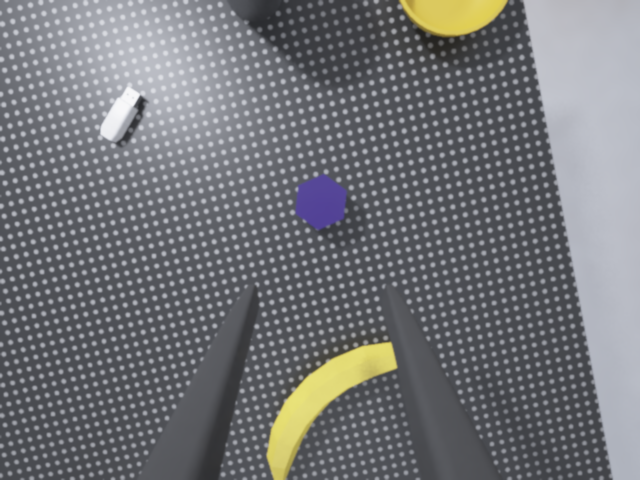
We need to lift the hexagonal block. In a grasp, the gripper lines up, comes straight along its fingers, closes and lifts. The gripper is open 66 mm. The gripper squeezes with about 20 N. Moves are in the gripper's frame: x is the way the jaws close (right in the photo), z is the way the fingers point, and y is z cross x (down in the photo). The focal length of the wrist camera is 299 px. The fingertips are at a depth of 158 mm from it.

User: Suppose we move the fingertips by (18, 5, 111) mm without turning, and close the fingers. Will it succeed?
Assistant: No.

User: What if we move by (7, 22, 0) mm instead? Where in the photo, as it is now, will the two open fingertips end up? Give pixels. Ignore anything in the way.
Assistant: (275, 322) and (391, 322)

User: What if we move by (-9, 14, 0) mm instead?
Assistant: (245, 312) and (364, 312)
